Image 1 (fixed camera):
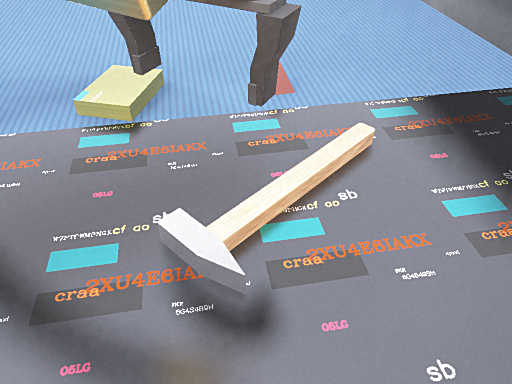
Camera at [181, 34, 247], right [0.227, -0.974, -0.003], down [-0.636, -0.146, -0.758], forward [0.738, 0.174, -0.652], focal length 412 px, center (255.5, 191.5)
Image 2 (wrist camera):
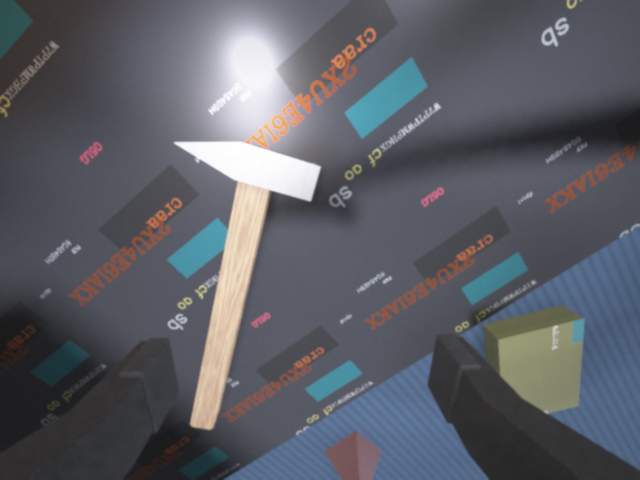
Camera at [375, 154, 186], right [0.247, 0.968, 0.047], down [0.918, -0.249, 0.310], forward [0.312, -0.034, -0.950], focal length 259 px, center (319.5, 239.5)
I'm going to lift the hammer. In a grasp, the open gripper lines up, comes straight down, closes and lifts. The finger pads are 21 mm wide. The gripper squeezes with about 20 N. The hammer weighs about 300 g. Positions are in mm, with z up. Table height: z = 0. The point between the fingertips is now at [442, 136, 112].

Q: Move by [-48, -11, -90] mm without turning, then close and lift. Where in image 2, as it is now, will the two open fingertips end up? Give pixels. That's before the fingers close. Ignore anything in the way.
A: [197, 197] and [341, 199]

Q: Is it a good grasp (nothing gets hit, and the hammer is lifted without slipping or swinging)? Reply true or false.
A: false

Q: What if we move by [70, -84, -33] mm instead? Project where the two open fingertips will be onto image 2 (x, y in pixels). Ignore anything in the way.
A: [114, 450] and [276, 444]

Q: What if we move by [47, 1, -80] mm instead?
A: [261, 327] and [389, 325]
